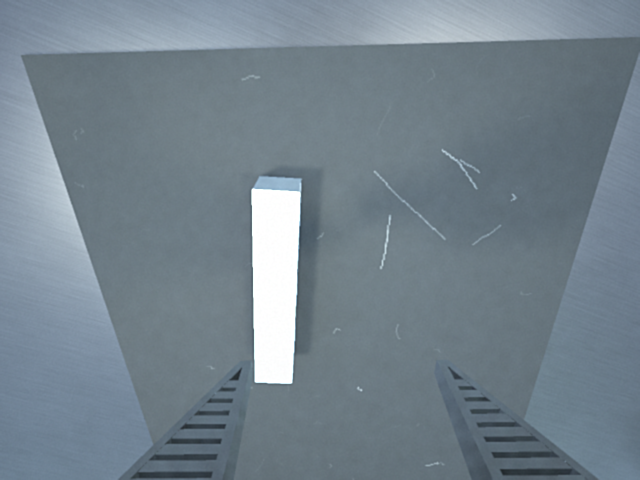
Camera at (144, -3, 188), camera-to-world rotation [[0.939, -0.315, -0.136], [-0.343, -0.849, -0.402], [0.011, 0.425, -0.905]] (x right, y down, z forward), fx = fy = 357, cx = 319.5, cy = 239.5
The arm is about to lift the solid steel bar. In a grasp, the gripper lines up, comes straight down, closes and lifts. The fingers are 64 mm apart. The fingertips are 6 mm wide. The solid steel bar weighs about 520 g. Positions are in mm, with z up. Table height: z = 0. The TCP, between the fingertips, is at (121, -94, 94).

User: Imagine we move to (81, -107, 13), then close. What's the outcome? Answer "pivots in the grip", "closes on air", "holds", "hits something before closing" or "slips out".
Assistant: holds

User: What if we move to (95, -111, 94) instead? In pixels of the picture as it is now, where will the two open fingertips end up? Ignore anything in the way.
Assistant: (208, 416) and (378, 415)

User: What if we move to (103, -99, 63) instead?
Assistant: (230, 333) and (375, 333)

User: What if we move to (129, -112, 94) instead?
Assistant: (292, 395) and (467, 394)

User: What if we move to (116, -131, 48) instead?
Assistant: (287, 353) and (413, 353)
